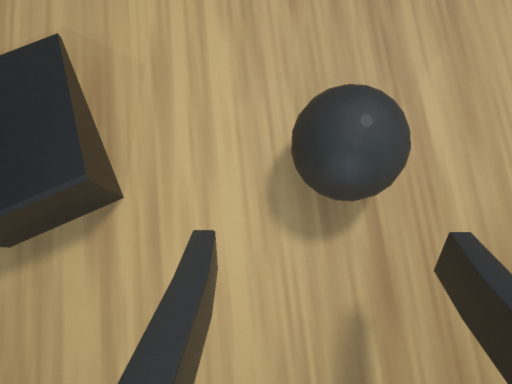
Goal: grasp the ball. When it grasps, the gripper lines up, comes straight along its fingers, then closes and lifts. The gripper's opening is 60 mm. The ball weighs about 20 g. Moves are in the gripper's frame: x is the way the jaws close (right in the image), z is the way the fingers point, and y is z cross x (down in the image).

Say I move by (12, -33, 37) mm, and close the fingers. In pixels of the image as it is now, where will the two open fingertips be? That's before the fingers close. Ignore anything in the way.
(261, 87) and (459, 89)

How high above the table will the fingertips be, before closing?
39 mm

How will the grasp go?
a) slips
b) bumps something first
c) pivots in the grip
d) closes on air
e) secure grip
a
